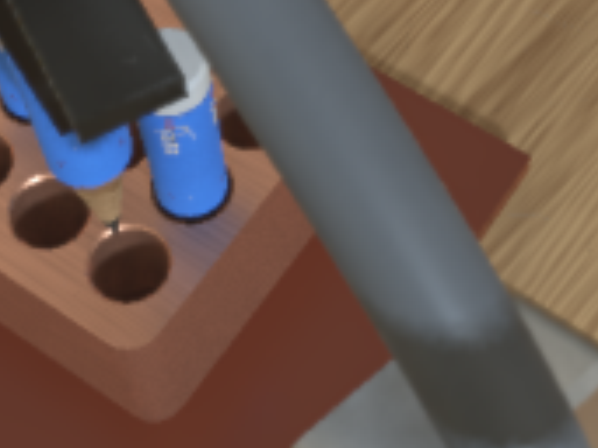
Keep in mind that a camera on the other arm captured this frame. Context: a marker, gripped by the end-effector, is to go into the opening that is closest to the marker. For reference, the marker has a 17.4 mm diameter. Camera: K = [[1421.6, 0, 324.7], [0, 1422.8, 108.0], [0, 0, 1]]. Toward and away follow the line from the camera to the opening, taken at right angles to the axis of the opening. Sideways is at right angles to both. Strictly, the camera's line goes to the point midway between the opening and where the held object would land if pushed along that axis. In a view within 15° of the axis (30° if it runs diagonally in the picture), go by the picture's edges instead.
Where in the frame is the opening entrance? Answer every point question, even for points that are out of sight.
(129, 263)
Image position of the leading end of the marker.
(114, 230)
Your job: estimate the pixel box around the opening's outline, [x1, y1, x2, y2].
[88, 227, 169, 300]
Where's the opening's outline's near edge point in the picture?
(140, 298)
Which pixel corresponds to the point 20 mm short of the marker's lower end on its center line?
(101, 188)
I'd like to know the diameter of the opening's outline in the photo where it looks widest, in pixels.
82
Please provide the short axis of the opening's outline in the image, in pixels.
72
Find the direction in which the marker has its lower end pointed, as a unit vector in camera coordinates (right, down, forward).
[0.02, 0.51, 0.86]
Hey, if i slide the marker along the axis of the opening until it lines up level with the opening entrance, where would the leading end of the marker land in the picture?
(125, 263)
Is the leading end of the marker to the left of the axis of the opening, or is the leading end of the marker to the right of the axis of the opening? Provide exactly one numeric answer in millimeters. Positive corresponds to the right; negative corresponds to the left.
-0.8
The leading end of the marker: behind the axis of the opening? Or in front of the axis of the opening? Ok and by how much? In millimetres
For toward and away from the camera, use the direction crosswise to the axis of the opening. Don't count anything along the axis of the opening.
0.3 mm behind
